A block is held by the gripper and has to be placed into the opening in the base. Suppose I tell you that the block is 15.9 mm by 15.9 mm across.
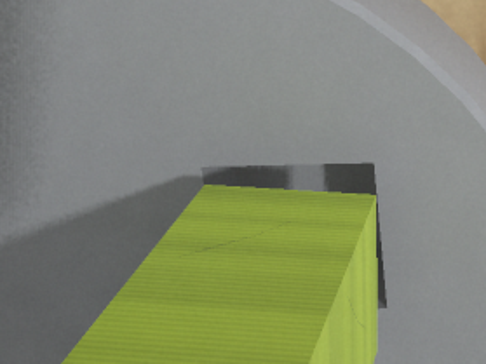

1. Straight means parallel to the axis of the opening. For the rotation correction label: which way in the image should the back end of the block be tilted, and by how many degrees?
Right, 4.9°
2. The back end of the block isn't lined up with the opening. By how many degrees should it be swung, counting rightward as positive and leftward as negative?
+4.9°
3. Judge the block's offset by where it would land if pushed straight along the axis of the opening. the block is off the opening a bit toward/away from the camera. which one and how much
toward, 1.6 mm
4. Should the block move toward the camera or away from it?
away
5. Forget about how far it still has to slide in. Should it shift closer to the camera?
No
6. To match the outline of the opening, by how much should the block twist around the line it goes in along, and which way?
Anticlockwise, 3.4°.
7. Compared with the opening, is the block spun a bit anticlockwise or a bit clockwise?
clockwise
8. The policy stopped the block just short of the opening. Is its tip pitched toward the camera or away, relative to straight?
Its tip is pitched away from the camera.
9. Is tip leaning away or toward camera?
away
